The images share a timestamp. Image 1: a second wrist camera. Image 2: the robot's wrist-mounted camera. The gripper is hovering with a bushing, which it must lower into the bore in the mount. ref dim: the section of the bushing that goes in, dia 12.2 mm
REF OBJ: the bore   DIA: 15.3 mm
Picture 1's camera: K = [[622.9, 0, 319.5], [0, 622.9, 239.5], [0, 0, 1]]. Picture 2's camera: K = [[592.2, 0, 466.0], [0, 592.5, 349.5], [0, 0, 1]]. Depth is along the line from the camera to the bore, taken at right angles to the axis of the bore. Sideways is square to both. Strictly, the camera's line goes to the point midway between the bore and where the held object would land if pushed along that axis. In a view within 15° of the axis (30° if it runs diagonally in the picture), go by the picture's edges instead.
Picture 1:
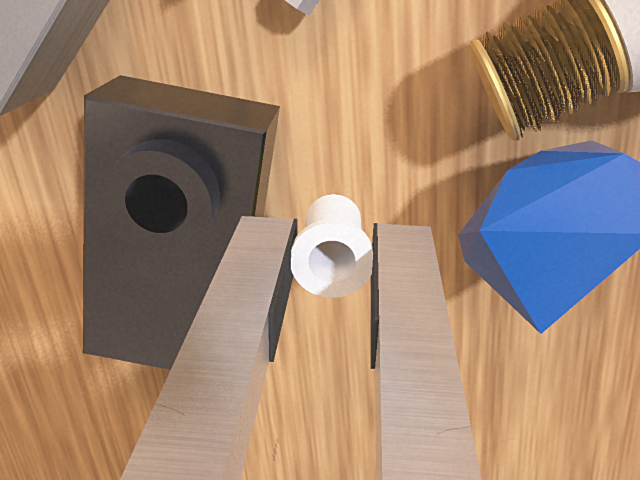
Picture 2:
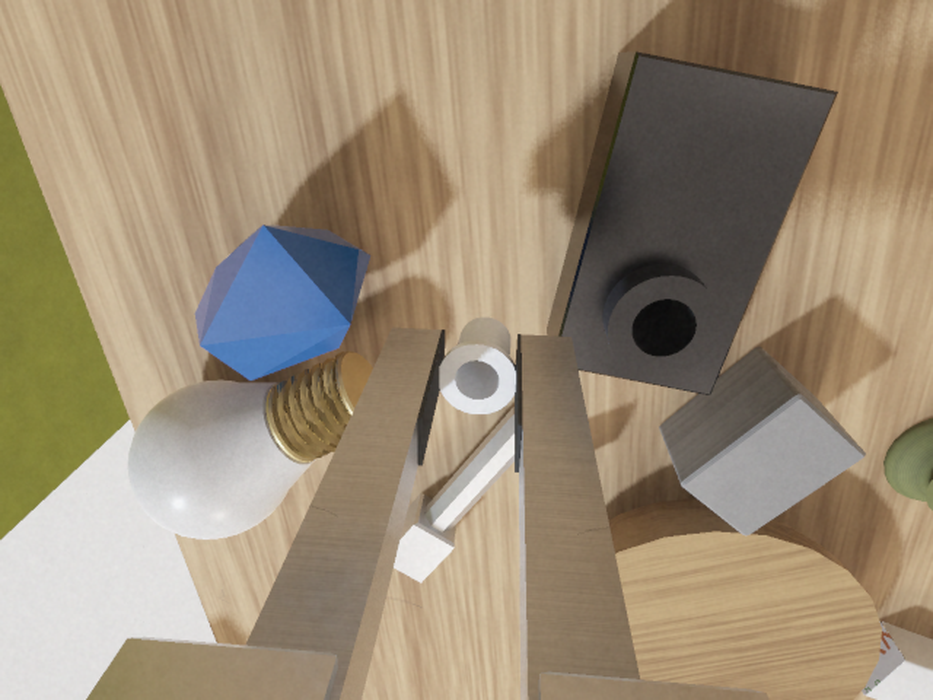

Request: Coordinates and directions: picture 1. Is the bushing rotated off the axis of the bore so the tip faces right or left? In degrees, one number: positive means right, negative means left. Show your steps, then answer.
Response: Tip at [333, 219]
10 mm back along its center line: [332, 239]
If it were straight, that would be at [330, 239]
The difference has a component of 1.9 px right
At about 4.73 px/mm, that's 1.9 / 4.73 = 0.4 mm
Its back end leans asin(0.4 / 10) = 2° that way, so its tip points left
So: -2
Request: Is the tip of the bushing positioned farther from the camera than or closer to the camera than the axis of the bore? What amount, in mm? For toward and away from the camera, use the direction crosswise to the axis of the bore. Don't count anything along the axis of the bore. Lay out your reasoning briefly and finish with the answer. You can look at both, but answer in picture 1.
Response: Picture 1: tip at [333, 219], bore at [156, 204]
Picture 2: tip at [485, 340], bore at [663, 328]
Let g be the gap along the axis, d the offset away from picture 1's camera, and s the offset to the right in picture 1
s ≈ 38.4 mm
In picture 1 it looks -21.0 mm out along the axis: 0.49 g + 0.84 d - 0.22 s = -21.0
In picture 2 it looks -16.3 mm out along the axis: 0.46 g - 0.46 d - 0.76 s = -16.3
Solving: g = 8.3 mm, d = -19.8 mm
So: closer, 19.8 mm
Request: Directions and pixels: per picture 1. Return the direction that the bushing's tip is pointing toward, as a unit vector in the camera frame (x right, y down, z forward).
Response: [0.03, -0.44, 0.90]
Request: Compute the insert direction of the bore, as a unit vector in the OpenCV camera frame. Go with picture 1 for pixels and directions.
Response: [0.07, -0.44, 0.90]
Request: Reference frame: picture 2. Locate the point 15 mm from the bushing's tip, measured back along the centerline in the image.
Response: [479, 370]
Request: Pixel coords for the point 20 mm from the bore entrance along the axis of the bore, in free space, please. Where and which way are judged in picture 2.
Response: [684, 366]
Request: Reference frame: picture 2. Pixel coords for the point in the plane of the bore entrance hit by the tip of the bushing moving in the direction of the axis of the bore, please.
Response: [486, 327]
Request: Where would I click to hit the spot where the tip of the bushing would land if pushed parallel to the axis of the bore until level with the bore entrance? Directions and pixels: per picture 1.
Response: [335, 205]
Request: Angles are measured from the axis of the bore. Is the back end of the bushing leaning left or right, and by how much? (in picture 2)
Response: Left, 2°
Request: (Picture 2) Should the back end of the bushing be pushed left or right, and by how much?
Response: Right, 2°
